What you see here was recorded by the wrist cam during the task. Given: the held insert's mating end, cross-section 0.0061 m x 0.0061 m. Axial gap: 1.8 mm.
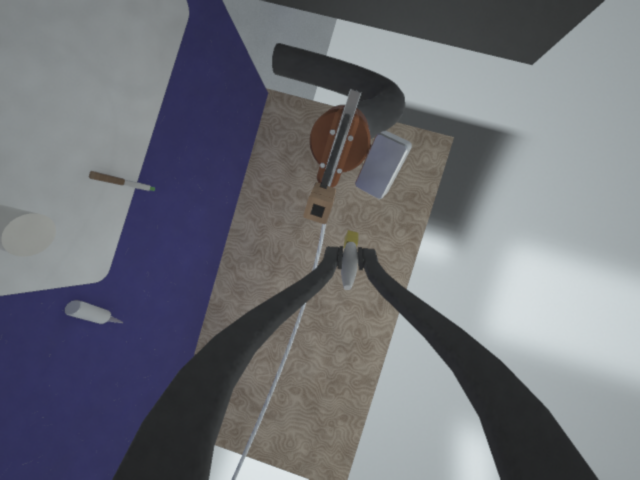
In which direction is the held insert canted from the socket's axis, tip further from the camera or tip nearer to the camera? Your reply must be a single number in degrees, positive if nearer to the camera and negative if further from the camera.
+17.0
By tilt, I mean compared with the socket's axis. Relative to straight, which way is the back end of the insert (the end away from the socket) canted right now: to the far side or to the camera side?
Far side
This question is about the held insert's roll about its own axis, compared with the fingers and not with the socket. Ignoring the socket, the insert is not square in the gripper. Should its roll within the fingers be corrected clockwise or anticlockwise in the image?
Anticlockwise
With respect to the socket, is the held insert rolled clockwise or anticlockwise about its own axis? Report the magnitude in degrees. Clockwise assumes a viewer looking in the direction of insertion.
anticlockwise, 1.1 degrees
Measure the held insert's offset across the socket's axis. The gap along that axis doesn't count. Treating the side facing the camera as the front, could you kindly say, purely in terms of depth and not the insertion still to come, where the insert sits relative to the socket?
Behind it
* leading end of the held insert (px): (351, 234)
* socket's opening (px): (317, 210)
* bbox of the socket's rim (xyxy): [309, 203, 325, 218]
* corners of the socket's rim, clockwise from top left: (313, 203), (325, 207), (321, 218), (309, 214)
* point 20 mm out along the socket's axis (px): (311, 227)
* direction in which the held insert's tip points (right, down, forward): [0.14, -0.74, 0.66]
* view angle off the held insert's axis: 46.4 degrees
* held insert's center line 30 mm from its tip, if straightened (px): (349, 266)
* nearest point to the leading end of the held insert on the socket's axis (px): (317, 212)
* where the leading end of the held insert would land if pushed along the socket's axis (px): (351, 233)
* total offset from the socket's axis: 23.0 mm
